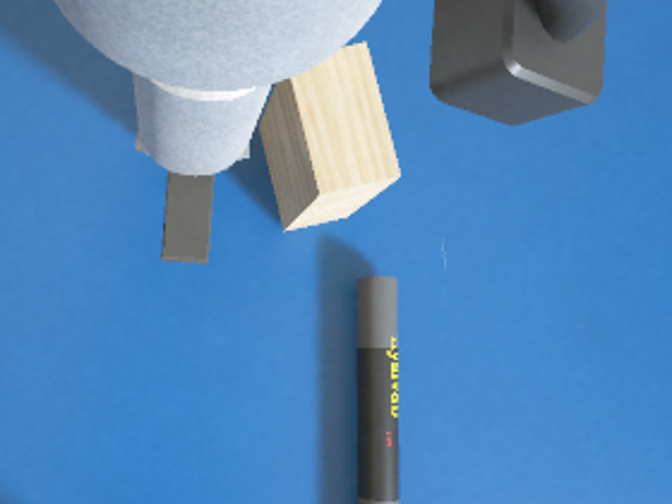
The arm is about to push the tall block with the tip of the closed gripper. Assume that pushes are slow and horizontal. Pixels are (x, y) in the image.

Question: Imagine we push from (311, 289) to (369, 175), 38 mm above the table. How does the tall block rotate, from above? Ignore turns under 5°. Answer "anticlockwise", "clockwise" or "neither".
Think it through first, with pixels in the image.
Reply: In the image, it goes mostly up.
The center of mass is at (320, 148). Projected to the push's height, it's at (324, 143).
The push's line passes right of the center of mass.
Pushing up, right of the center of mass, turns it counterclockwise.
Answer: anticlockwise
